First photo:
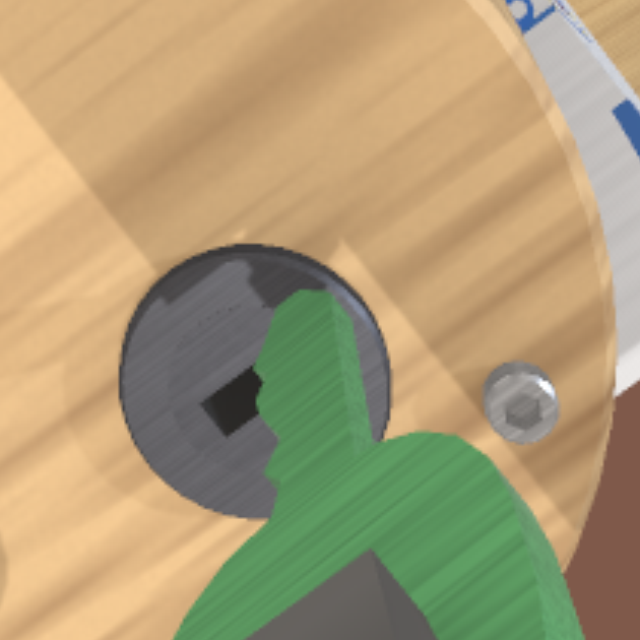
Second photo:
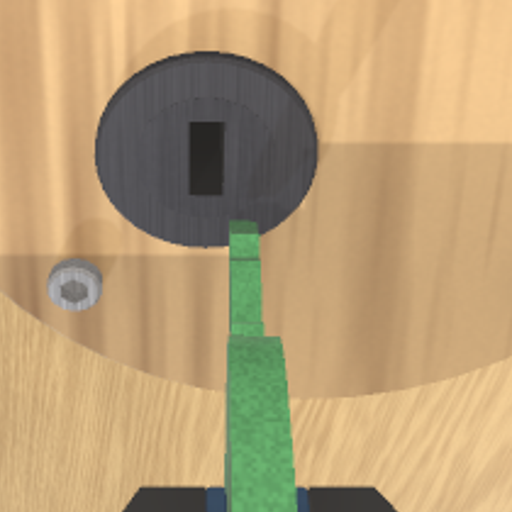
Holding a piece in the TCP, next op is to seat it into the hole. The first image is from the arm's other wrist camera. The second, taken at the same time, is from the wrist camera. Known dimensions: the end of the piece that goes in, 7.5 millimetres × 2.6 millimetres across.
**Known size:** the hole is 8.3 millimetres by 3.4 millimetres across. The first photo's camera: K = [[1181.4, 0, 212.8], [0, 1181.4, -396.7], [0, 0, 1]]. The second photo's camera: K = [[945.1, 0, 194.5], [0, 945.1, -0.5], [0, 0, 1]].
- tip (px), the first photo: (298, 311)
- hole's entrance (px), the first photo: (254, 390)
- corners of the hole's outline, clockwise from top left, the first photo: (199, 403), (282, 342), (309, 377), (226, 437)
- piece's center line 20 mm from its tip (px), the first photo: (319, 519)
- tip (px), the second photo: (242, 230)
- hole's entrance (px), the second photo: (206, 159)
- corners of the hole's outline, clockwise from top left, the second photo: (188, 121), (225, 121), (223, 195), (188, 195)
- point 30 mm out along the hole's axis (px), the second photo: (211, 407)
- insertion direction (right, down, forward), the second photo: [0.00, -0.39, 0.92]
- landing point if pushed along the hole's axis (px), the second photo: (241, 221)
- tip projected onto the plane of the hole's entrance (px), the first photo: (298, 300)

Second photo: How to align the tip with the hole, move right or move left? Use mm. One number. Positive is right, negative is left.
-3.1

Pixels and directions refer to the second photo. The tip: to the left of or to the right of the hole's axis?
right

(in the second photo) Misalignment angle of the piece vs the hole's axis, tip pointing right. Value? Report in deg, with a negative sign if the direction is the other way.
1

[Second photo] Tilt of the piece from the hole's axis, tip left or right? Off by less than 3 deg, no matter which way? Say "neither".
neither

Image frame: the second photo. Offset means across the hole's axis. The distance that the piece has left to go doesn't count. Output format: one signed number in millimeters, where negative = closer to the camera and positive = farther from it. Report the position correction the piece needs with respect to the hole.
-7.4

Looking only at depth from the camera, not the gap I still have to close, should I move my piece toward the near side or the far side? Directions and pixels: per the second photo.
Toward the near side.

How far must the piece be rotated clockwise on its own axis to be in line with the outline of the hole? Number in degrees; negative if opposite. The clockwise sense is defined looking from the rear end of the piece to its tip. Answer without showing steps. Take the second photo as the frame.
0

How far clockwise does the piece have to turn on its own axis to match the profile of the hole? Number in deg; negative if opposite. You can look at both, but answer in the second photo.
0

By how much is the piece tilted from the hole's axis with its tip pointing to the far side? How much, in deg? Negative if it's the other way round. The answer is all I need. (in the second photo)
-3

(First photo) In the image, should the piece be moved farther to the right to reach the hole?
No

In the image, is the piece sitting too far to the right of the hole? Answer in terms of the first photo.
Yes
